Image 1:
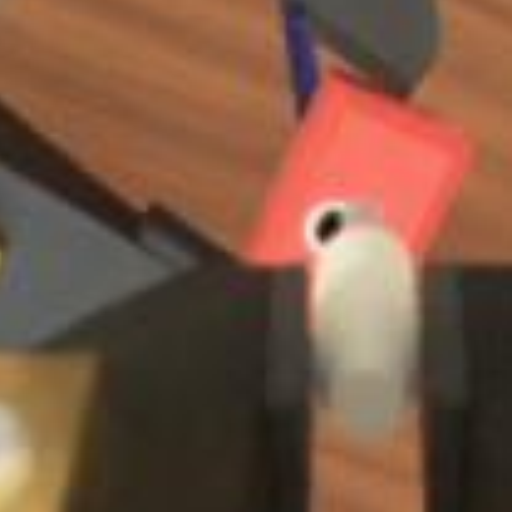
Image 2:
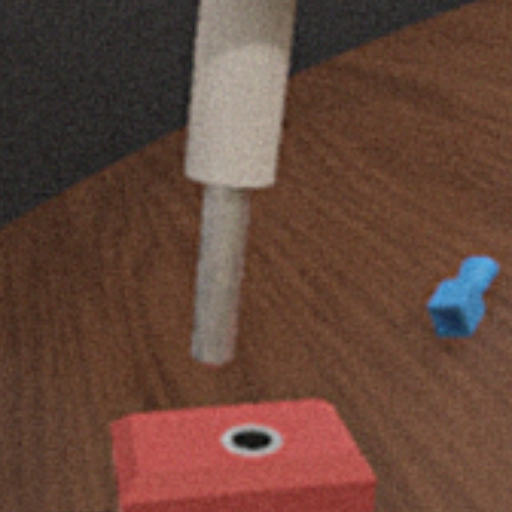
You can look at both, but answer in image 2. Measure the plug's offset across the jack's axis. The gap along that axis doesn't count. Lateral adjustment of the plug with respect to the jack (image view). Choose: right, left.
Right
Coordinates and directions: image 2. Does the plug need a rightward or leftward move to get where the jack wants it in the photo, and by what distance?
Rightward, 4.0 mm
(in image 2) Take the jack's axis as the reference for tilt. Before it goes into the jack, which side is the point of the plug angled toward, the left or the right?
It's angled toward the left.
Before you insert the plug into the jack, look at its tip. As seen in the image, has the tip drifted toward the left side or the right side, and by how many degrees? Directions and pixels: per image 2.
The left side, 5 degrees
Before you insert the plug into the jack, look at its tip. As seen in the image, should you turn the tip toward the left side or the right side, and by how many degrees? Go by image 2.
The right side, 5 degrees
